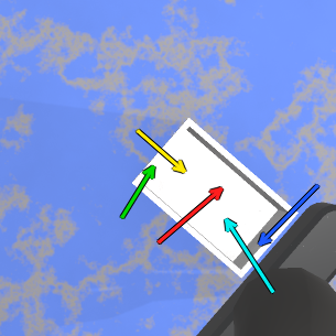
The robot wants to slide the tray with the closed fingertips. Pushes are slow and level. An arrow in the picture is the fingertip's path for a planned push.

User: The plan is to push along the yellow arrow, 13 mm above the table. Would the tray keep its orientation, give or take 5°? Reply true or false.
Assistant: true
